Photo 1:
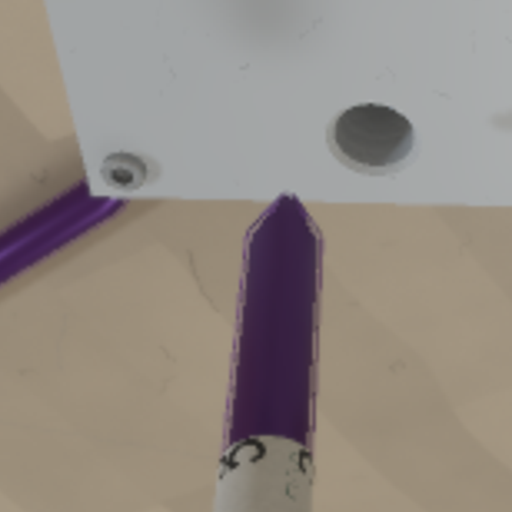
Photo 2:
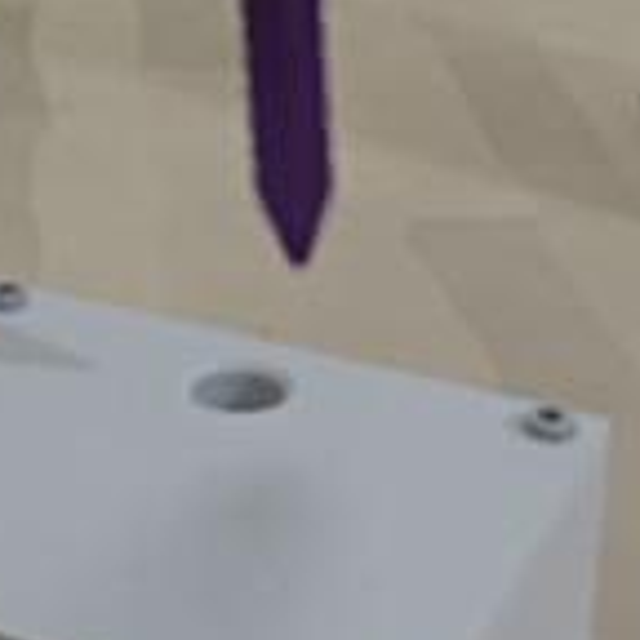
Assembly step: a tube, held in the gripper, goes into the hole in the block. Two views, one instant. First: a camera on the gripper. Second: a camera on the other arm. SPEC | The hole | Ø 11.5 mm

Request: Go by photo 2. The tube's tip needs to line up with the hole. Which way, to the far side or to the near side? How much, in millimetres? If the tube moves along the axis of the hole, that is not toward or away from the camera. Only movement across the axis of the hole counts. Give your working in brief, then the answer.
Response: Photo 2: leading end at (299, 268), hole at (237, 385)
Photo 1: leading end at (287, 198), hole at (373, 139)
Let g be the gap along the axis, d the offset away from photo 2's camera, and s the offset to the right in photo 2
s ≈ 6.6 mm
In photo 2 it looks 13.0 mm out along the axis: 0.89 g + 0.46 d - 0.01 s = 13.0
In photo 1 it looks -9.6 mm across the axis (right is positive): 0.55 d - 0.83 s = -9.6
Solving: g = 18.6 mm, d = -7.5 mm
So: far side, 7.5 mm
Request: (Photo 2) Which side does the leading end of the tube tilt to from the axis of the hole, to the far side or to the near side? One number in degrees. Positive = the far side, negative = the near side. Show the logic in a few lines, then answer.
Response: Leading end at (299, 268)
30 mm back along its center line: (281, 6)
If it were straight, that would be at (308, 8)
The difference has a component of 2.0 px to the far side
At about 2.71 px/mm, that's 2.0 / 2.71 = 0.7 mm
Its rear end leans asin(0.7 / 30) = 1° that way, so its leading end points to the near side
So: -1
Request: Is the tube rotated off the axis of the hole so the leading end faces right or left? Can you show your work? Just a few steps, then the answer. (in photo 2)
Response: Leading end at (299, 268)
30 mm back along its center line: (281, 6)
If it were straight, that would be at (308, 8)
The difference has a component of 27.0 px left
At about 9.45 px/mm, that's 27.0 / 9.45 = 2.9 mm
Its rear end leans asin(2.9 / 30) = 6° that way, so its leading end points right
So: right
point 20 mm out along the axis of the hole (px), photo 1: (358, 230)
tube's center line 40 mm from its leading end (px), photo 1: (269, 426)
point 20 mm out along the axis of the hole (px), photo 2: (241, 227)
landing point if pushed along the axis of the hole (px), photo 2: (294, 418)
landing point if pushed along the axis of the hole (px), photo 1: (307, 114)
